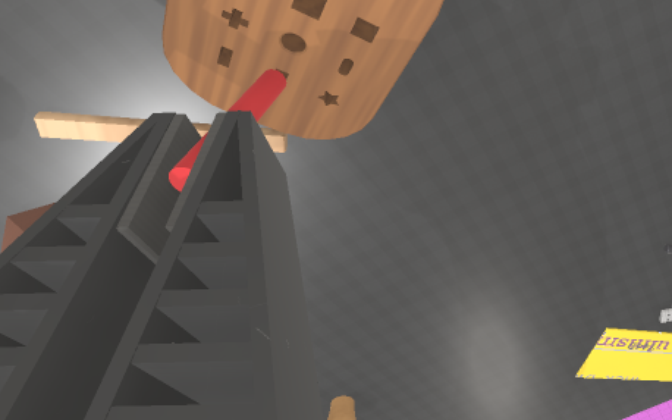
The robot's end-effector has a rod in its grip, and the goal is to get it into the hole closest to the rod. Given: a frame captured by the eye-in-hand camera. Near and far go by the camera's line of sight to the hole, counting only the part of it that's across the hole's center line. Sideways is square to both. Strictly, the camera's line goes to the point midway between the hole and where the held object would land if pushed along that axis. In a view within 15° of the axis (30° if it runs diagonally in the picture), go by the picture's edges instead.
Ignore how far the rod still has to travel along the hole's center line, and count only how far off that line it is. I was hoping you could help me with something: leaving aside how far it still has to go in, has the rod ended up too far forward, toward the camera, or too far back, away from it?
back
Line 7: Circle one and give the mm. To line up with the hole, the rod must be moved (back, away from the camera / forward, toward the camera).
Forward, toward the camera, 3 mm
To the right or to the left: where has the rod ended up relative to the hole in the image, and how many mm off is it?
To the left, 1 mm
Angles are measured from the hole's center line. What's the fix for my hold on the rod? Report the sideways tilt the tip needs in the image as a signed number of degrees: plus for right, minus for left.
-10°
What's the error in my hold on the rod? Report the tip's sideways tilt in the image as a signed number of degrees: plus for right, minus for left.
10°
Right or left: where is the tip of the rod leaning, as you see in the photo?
right
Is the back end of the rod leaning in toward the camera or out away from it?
toward
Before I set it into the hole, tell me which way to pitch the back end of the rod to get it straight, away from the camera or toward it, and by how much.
Away from the camera by 16°
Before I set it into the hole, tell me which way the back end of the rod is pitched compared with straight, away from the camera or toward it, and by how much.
Toward the camera by 16°
